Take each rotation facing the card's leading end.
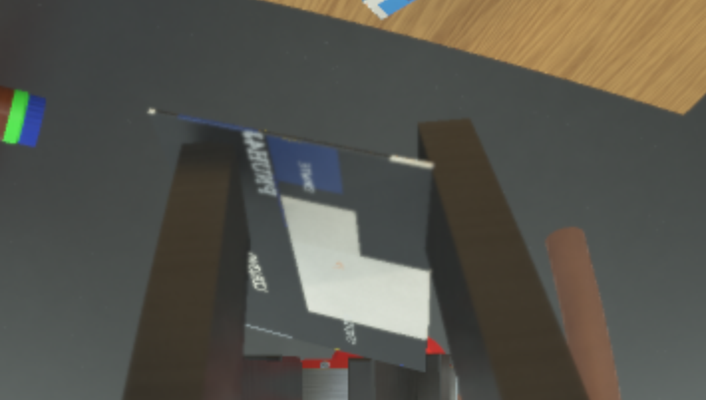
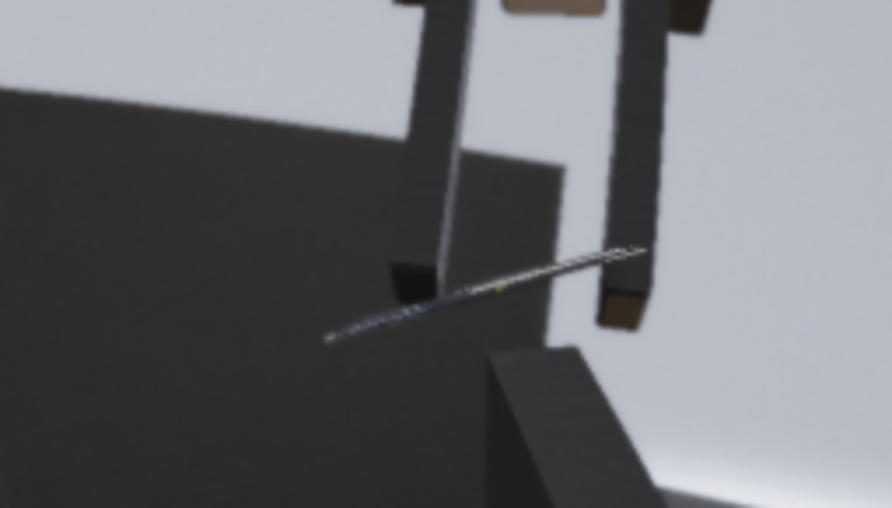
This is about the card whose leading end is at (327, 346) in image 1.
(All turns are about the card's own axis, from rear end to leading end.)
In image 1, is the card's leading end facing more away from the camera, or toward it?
Away
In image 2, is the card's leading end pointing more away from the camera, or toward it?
Toward
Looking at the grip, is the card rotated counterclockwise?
Yes
